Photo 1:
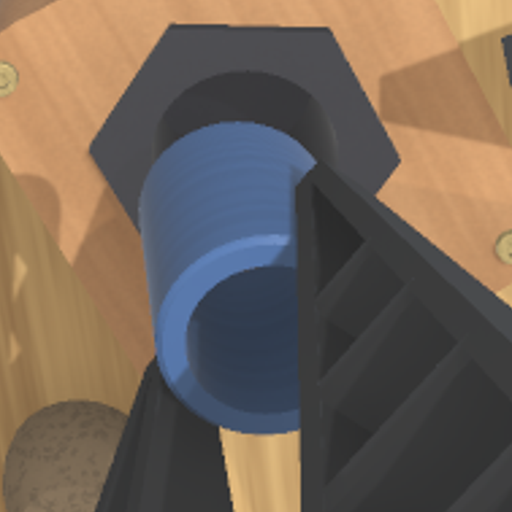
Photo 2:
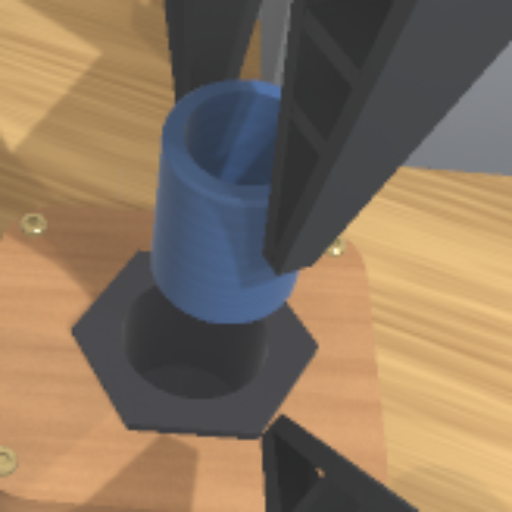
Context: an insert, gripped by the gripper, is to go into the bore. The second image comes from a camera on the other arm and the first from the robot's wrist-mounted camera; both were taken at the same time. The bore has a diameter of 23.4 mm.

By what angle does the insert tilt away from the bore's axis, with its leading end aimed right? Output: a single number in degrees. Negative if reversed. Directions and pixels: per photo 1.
-4
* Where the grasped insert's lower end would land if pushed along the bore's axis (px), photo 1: x=225, y=143
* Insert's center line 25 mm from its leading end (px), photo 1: x=266, y=328
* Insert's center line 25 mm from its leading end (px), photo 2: x=244, y=148
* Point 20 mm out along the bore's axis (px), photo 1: x=256, y=234
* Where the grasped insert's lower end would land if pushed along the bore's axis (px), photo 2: x=211, y=331
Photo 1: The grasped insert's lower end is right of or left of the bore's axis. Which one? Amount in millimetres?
Left, 2.1 mm
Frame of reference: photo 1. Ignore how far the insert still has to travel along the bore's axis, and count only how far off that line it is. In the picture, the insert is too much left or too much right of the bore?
Too much left
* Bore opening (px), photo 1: x=244, y=156
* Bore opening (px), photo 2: x=194, y=336
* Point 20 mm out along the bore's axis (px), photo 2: x=207, y=255
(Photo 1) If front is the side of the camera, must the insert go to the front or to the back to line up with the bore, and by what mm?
To the back, 2.1 mm.
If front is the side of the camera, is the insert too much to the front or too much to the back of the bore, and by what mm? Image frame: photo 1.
Too much to the front, 2.1 mm.
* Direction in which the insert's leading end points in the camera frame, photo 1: [0.00, -0.28, 0.96]
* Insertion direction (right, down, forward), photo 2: [0.01, 0.62, 0.78]
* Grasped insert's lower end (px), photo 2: x=224, y=262
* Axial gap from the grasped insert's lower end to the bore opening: 17.4 mm
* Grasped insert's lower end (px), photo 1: x=233, y=209
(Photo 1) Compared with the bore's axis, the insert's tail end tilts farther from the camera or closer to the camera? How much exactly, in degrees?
Closer, 1 degree
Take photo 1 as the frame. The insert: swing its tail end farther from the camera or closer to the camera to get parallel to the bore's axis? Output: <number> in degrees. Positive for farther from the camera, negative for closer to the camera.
1
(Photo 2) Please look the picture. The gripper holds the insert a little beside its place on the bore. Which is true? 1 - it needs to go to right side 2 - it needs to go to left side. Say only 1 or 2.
2
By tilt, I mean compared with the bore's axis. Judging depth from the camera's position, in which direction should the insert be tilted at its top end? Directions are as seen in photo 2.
Away from the camera's position
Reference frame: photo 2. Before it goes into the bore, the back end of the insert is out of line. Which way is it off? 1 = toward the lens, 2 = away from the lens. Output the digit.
1
